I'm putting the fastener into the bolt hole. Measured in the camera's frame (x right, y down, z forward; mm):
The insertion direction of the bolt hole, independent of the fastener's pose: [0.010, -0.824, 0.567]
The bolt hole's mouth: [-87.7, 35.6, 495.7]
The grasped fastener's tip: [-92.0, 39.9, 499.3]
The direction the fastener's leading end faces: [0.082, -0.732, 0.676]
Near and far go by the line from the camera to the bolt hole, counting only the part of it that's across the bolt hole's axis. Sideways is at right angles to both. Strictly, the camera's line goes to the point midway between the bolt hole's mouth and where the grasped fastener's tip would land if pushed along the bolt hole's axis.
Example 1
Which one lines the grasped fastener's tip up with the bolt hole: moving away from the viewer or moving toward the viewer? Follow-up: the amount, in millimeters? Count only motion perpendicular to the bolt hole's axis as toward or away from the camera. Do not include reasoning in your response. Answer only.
toward, 6.2 mm

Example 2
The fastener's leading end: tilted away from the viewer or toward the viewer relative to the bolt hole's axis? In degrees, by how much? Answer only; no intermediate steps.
away, 7.2 deg

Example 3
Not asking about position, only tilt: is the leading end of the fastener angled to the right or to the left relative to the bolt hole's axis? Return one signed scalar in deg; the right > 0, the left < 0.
+5.7

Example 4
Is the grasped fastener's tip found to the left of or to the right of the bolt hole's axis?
left
